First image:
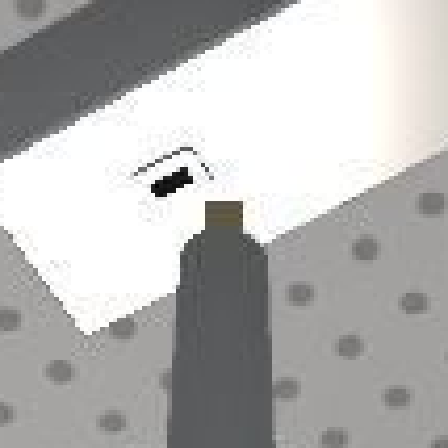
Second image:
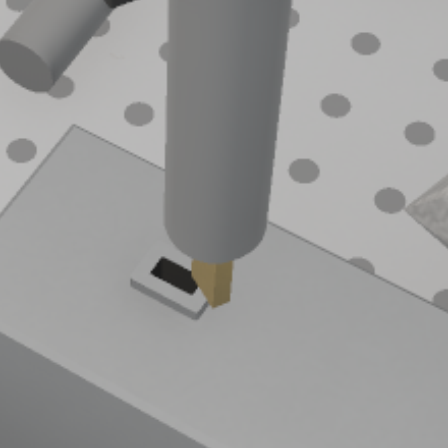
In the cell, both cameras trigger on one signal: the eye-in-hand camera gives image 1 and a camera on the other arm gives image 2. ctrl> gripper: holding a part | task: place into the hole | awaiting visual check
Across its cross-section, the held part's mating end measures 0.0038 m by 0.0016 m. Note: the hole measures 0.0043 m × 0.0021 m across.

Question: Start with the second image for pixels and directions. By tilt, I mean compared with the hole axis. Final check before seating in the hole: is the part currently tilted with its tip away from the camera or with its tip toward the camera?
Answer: It is tilted with its tip 1.6° toward the camera.
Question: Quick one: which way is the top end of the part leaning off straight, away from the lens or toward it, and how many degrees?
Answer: Away from the lens, 1.6°
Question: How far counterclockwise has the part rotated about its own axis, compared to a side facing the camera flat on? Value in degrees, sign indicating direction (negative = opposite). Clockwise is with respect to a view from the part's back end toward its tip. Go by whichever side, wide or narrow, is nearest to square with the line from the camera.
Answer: +31.2
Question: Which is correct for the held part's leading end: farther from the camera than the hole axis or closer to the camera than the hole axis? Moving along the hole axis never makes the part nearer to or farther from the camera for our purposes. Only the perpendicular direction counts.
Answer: Closer
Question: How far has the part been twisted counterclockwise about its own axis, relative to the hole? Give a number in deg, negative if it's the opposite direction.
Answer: -31.2
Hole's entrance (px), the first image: (171, 183)
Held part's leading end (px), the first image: (224, 206)
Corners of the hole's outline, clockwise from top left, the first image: (146, 184), (184, 164), (196, 181), (158, 201)
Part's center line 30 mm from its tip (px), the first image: (221, 428)
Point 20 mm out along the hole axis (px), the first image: (167, 312)
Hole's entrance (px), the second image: (177, 275)
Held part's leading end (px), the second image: (210, 289)
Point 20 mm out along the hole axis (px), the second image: (182, 133)
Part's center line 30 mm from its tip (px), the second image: (227, 39)
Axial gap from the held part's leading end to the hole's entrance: 4.7 mm
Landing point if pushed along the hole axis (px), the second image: (208, 318)
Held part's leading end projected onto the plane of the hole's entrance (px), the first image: (223, 179)
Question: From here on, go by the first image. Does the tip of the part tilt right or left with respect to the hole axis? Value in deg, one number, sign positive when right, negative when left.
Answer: +1.4
